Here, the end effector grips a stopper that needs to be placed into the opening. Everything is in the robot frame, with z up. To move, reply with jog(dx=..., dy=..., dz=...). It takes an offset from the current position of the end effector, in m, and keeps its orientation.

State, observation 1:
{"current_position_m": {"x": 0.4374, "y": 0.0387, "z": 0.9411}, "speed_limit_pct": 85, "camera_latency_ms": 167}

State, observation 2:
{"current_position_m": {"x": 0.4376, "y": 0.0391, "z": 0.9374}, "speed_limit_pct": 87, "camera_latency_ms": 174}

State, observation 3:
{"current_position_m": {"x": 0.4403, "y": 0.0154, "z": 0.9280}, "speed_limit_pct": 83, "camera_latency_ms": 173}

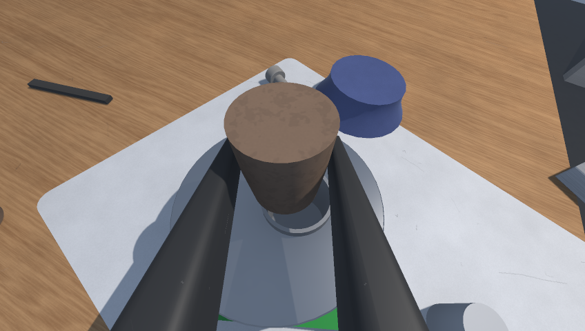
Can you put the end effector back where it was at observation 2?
jog(dx=-0.0027, dy=0.0237, dz=0.0094)
